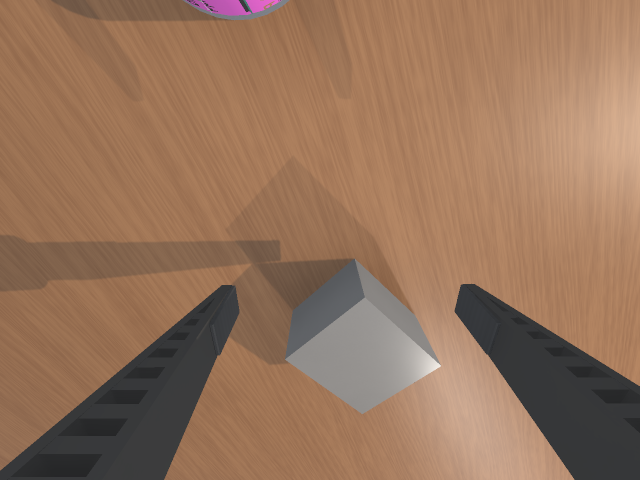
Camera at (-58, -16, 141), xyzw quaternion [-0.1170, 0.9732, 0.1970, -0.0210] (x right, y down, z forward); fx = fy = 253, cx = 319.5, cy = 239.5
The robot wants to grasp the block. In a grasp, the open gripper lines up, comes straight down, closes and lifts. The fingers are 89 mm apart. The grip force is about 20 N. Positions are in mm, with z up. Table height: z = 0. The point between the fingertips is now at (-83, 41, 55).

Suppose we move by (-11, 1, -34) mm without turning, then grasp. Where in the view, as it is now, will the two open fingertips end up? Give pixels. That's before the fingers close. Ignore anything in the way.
(278, 267) and (444, 266)

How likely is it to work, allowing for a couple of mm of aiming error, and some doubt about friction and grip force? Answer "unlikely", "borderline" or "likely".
unlikely
